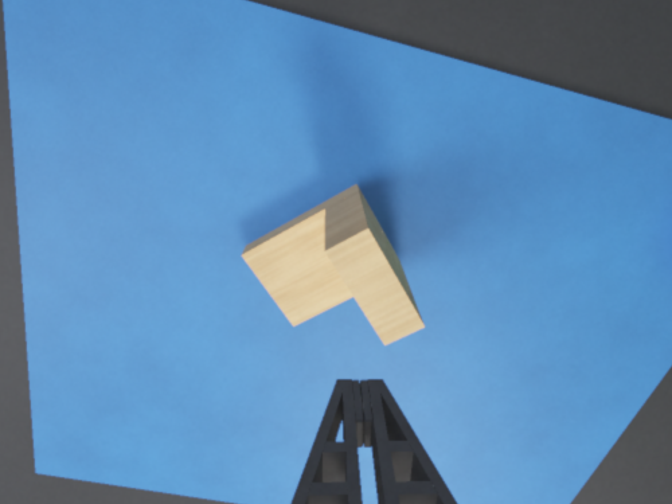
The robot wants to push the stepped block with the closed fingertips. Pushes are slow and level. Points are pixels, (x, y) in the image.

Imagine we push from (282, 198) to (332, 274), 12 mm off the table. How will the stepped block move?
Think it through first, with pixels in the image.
In the image, it goes mostly down.
The center of mass is at (346, 260). Projected to the push's height, it's at (345, 250).
The push's line passes left of the center of mass.
Pushing down, left of the center of mass, turns it counterclockwise.
Answer: It slides, and turns counterclockwise by about 30° (seen from above).
